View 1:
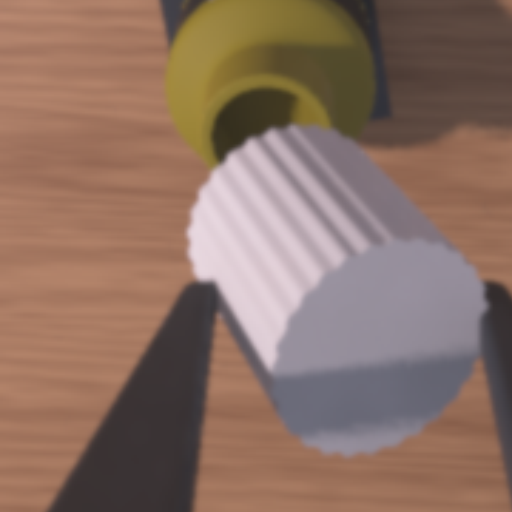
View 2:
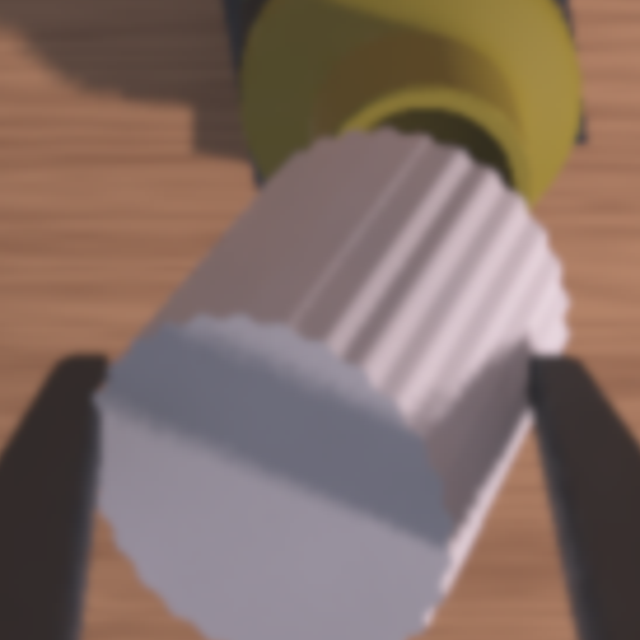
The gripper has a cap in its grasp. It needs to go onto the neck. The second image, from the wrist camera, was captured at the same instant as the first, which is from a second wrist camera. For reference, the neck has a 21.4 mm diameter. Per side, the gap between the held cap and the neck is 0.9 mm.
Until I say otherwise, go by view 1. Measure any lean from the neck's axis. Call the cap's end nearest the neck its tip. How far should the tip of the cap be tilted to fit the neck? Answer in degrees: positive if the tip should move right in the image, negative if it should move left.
+23°

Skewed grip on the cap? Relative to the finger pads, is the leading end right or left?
left

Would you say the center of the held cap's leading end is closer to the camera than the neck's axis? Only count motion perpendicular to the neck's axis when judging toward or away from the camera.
no

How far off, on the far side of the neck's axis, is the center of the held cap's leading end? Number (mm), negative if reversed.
2

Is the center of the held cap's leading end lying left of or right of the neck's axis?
right
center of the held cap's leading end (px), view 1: [285, 219]
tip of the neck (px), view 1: [266, 138]
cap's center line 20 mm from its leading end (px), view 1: [344, 297]
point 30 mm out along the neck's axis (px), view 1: [259, 244]
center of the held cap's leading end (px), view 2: [404, 284]
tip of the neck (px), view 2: [424, 189]
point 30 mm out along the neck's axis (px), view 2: [452, 373]
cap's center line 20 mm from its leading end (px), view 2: [319, 411]
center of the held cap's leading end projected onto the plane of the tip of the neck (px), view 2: [390, 168]
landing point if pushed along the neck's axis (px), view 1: [288, 150]

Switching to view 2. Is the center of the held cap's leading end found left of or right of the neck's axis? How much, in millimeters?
3 mm left

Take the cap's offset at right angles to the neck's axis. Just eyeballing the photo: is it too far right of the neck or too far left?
It's too far left.
